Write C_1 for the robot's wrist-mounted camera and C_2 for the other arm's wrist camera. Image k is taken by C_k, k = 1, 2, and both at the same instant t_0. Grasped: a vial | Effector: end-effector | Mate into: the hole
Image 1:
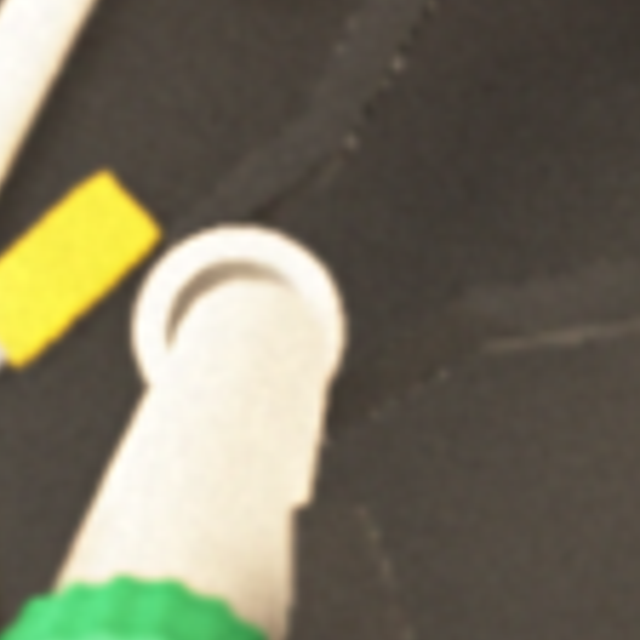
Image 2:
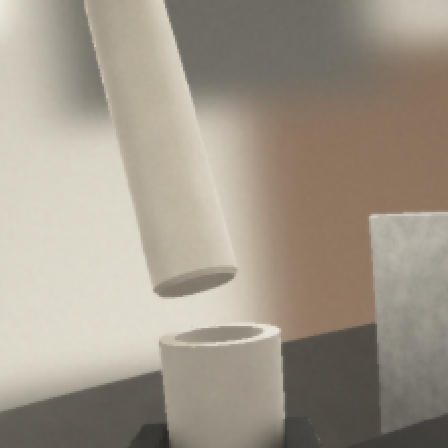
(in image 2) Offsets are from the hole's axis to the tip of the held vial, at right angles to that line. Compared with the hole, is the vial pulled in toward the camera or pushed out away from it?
Pushed out
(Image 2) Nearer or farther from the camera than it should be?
farther
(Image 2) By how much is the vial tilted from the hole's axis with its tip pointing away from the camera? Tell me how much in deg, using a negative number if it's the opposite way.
-17
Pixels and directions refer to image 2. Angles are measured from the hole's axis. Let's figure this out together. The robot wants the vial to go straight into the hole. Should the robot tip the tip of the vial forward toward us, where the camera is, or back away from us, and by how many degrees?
Back away from us, 17 degrees.
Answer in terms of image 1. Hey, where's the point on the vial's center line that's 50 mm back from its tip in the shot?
[204, 509]
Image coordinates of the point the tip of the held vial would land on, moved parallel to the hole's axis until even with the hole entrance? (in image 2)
[200, 334]
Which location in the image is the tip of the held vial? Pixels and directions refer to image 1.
[253, 353]
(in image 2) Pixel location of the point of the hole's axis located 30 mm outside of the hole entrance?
[206, 163]
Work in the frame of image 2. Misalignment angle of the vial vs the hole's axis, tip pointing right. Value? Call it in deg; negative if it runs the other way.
10
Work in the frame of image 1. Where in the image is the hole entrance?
[239, 330]
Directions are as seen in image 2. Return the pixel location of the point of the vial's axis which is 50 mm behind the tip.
[135, 48]
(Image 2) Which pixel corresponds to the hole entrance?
[219, 333]
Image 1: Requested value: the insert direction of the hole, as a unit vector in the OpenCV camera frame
[0.00, -0.10, 0.99]
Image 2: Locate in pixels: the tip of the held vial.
[196, 285]
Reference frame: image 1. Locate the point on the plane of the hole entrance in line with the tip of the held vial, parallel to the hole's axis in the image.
[252, 360]
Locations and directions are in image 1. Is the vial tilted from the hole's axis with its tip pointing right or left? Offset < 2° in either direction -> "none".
right
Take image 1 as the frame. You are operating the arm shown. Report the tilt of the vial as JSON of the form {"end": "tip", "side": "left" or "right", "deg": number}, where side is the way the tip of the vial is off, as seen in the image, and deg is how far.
{"end": "tip", "side": "right", "deg": 6}
